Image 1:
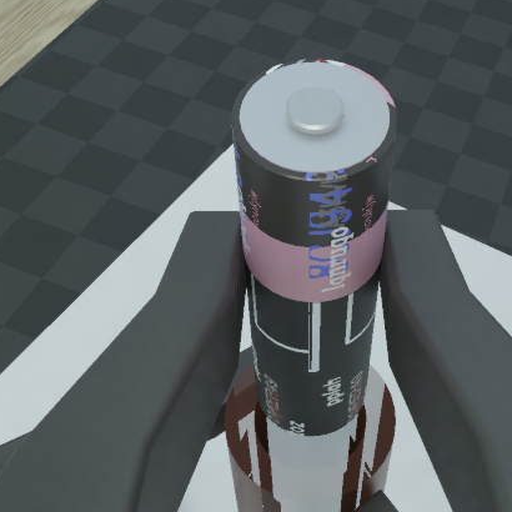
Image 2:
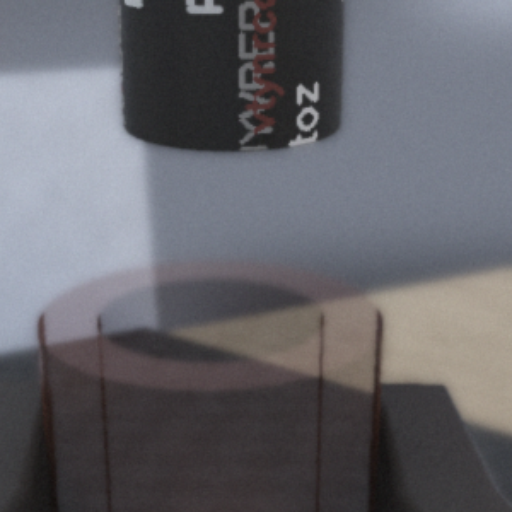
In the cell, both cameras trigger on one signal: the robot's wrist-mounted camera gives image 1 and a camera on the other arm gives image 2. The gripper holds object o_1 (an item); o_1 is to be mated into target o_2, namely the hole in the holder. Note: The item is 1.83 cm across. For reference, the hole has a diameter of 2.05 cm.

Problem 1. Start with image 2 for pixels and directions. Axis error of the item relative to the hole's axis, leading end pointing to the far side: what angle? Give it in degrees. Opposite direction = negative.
0
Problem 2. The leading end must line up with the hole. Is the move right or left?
left
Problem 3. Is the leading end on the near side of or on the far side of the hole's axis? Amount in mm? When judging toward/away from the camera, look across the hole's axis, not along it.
near side, 1.4 mm
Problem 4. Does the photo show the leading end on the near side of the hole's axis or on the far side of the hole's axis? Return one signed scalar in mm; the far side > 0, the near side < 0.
-1.4
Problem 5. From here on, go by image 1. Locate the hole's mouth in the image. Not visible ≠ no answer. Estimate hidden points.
(310, 417)
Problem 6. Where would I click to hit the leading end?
(311, 385)
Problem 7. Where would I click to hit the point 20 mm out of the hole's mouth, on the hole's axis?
(311, 364)
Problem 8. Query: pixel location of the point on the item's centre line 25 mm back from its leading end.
(312, 305)
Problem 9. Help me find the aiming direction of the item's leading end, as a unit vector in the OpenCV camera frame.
[-0.03, 0.61, 0.79]
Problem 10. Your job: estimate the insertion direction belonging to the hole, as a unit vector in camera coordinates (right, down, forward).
[-0.03, 0.61, 0.79]
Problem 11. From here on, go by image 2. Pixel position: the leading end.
(232, 127)
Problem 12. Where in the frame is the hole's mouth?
(210, 317)
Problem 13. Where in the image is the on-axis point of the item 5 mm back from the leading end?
(231, 66)
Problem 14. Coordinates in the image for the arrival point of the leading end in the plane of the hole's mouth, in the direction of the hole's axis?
(233, 322)
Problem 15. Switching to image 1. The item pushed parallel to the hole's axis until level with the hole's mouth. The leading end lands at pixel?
(310, 429)
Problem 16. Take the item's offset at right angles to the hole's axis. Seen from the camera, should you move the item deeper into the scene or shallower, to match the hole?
Deeper
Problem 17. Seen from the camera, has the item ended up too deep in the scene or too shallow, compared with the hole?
Too shallow
